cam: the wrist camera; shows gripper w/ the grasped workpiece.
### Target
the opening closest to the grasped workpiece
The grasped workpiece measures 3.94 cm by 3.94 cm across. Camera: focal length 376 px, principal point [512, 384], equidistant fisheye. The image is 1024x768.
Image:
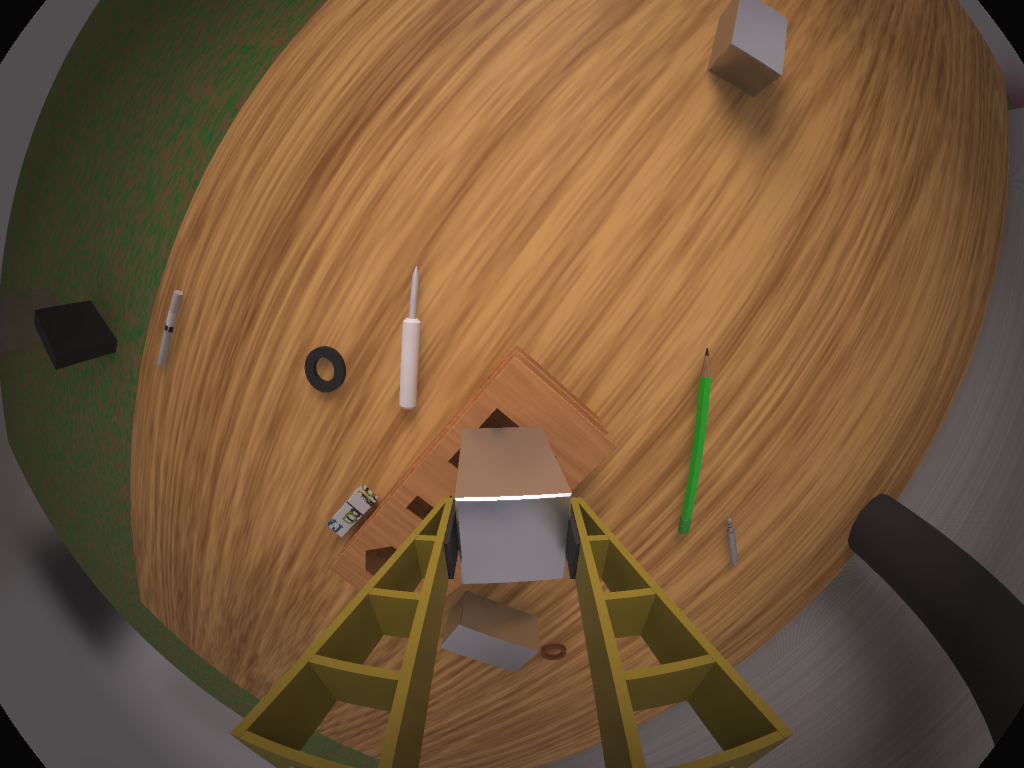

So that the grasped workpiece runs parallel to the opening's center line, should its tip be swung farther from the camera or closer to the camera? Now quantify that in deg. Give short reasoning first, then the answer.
Tip at [502, 462]
50 mm back along its center line: [509, 514]
If it were straight, that would be at [495, 517]
The difference has a component of 4.0 px closer to the camera
At about 2.01 px/mm, that's 4.0 / 2.01 = 2.0 mm
Its tail end leans asin(2.0 / 50) = 2° that way, so its tip points farther from the camera
Final answer: 2° closer
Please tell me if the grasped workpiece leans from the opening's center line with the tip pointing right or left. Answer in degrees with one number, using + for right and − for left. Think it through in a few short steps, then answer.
Tip at [502, 462]
50 mm back along its center line: [509, 514]
If it were straight, that would be at [495, 517]
The difference has a component of 14.2 px right
At about 2.5 px/mm, that's 14.2 / 2.5 = 5.7 mm
Its tail end leans asin(5.7 / 50) = 7° that way, so its tip points left
Final answer: -7
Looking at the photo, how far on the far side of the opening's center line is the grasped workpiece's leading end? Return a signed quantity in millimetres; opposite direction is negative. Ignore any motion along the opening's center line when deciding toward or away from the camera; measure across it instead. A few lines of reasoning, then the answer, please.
Tip at [502, 462], opening at [501, 460]
Gap along the axis ≈ 7.8 mm
Pushed straight in, it lands at [503, 456]
Its miss has a component of 4.4 px closer to the camera
Scale that way ≈ 1.65 px/mm
Offset = 4.4 / 1.65 = 2.7 mm
Final answer: -2.7
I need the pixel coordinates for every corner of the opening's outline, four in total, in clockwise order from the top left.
[496, 407], [557, 457], [505, 506], [447, 462]
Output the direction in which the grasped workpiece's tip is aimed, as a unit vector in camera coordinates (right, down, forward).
[-0.08, -0.22, 0.97]
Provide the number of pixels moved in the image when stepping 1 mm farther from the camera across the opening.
1.6
